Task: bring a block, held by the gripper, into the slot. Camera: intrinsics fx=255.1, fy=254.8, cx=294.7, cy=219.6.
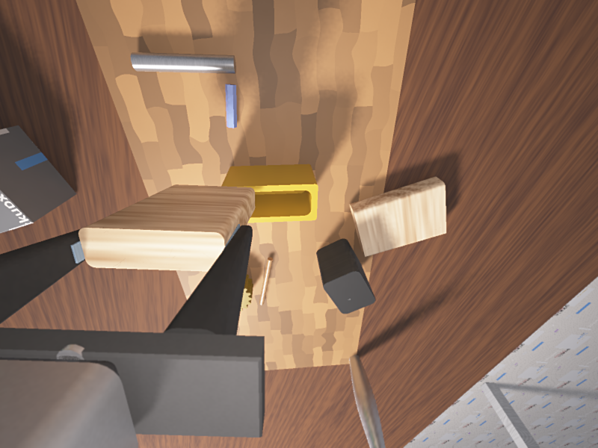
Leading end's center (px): x=213, y=198
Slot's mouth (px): x=270, y=204
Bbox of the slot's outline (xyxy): [226, 190, 311, 218]
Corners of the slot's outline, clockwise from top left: x=226, y=192, x=311, y=190, x=311, y=215, x=230, y=218
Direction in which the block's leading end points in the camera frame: [0.00, -0.34, 0.94]
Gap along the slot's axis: 0.55 cm
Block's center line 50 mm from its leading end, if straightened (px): x=194, y=240
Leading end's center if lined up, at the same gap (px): x=270, y=208
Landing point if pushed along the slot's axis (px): x=215, y=195
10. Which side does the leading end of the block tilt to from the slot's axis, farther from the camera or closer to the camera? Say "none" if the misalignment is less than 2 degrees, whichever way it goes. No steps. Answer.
Farther
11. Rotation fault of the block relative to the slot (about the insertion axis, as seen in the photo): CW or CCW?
CW
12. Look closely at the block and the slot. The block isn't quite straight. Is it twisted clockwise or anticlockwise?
clockwise
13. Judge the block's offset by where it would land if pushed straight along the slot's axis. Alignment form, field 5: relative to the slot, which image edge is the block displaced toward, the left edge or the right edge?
Left edge
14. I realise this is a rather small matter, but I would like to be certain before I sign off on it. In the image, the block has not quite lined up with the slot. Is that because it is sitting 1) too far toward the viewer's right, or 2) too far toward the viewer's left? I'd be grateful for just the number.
2
